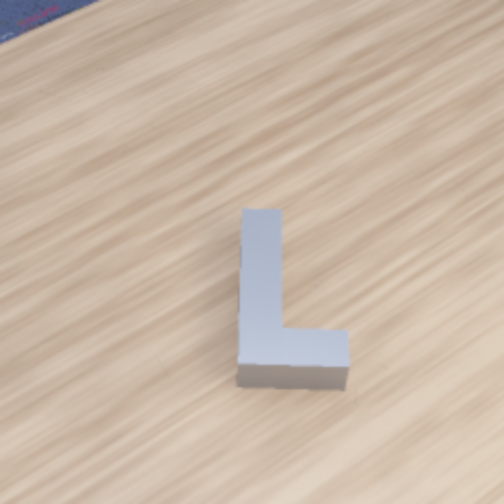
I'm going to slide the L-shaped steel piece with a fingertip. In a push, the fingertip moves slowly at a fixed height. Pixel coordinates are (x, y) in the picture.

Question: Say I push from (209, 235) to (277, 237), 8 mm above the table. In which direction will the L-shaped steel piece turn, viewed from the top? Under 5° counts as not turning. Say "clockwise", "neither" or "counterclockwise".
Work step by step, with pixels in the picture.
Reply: In the picture, it goes mostly right.
The center of mass is at (272, 310).
The push's line passes above the center of mass.
Pushing right, above the center of mass, turns it clockwise.
Answer: clockwise
